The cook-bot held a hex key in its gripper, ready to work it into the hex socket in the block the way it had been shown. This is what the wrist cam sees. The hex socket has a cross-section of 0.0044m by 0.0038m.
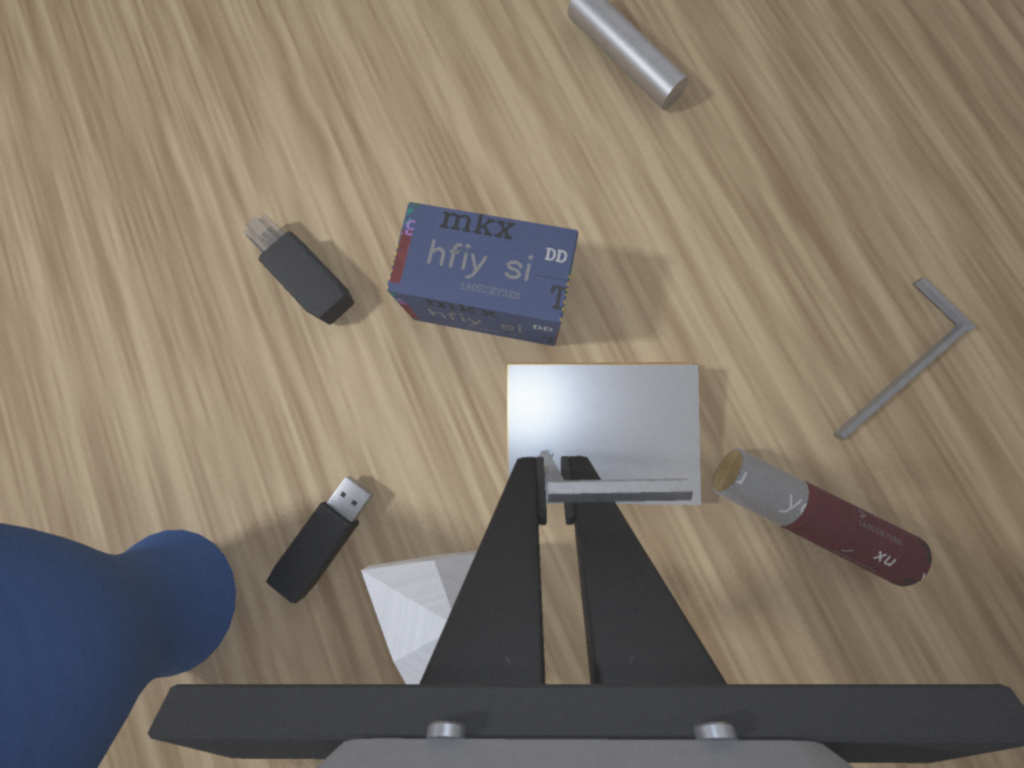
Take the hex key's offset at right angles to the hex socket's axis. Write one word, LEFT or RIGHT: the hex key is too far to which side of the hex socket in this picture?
LEFT
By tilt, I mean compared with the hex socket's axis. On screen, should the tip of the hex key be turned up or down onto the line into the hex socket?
up
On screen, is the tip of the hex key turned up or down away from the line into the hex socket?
down
